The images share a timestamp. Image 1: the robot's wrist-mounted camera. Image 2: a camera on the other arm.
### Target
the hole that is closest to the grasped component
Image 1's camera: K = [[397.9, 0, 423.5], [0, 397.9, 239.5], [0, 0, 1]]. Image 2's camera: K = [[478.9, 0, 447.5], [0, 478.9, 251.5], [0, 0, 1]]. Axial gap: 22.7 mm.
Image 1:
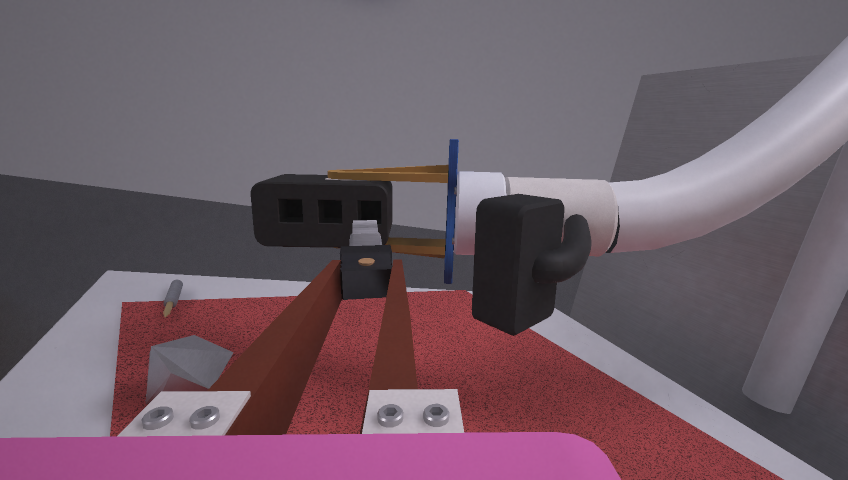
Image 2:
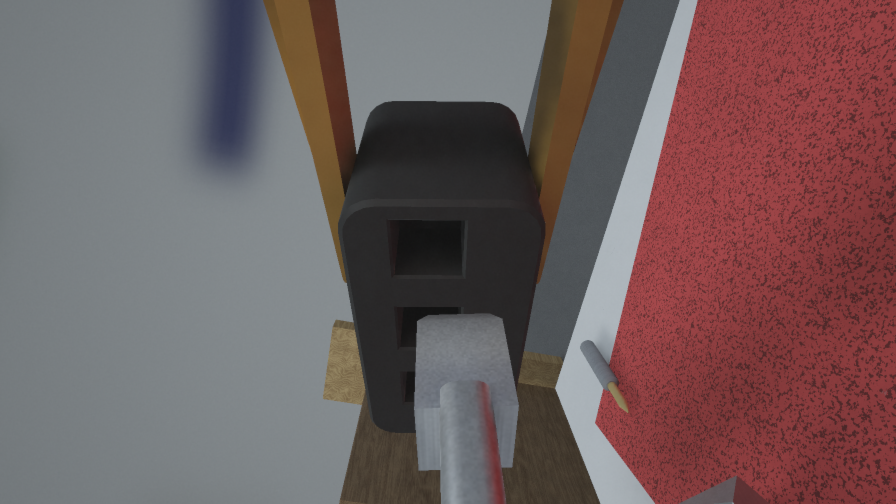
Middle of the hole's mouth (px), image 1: [369, 212]
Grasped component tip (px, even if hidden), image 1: [365, 230]
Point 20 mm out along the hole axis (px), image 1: [365, 219]
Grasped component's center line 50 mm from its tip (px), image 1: [366, 258]
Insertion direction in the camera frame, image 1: [-0.02, -0.26, 0.96]
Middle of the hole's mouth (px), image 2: [427, 250]
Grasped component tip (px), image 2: [458, 336]
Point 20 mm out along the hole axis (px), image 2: [424, 324]
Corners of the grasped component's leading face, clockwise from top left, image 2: [428, 315], [489, 313], [487, 357], [429, 358]
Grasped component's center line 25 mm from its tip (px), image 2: [468, 472]
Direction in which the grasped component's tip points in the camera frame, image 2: [-0.03, -0.55, 0.84]
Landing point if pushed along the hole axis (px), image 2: [456, 250]
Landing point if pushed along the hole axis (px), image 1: [369, 221]
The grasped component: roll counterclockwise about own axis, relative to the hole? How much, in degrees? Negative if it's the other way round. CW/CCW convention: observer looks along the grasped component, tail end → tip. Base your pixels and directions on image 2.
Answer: 1
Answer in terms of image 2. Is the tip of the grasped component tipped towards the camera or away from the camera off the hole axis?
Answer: Away
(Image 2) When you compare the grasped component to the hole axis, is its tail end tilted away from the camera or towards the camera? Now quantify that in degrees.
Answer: Towards, 8°
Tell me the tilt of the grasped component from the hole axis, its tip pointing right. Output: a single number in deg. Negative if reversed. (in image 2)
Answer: -1
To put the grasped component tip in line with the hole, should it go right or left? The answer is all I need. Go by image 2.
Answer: Left
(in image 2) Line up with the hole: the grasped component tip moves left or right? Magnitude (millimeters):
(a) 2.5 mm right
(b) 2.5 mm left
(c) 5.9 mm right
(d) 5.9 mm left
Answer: d
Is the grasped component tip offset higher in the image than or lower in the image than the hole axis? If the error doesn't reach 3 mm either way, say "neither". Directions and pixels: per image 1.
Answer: Lower
